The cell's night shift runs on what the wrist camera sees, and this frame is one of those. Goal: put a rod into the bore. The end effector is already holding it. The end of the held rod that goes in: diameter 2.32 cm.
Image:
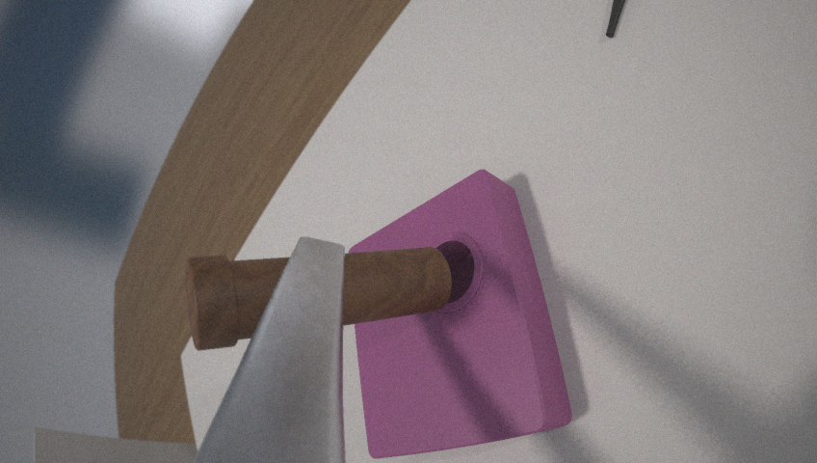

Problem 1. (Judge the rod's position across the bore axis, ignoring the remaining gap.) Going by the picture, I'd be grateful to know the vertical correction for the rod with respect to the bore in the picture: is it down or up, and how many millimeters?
Up, 4 mm
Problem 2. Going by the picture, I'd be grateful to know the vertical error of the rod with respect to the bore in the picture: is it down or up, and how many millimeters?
Down, 4 mm
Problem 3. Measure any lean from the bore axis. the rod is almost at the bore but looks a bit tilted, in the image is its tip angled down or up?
its tip is angled up.
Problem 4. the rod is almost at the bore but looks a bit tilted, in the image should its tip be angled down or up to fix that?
its tip should be angled down.
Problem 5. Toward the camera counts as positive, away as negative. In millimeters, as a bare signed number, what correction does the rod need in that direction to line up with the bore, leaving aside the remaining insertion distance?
2
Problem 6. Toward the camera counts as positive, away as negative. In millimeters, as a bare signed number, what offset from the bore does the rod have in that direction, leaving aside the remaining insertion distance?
-2
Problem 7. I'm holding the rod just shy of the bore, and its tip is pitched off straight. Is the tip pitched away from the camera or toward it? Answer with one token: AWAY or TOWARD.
TOWARD
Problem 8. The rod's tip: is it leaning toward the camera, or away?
toward
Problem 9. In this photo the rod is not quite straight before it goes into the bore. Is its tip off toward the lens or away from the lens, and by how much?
Toward the lens, 10°
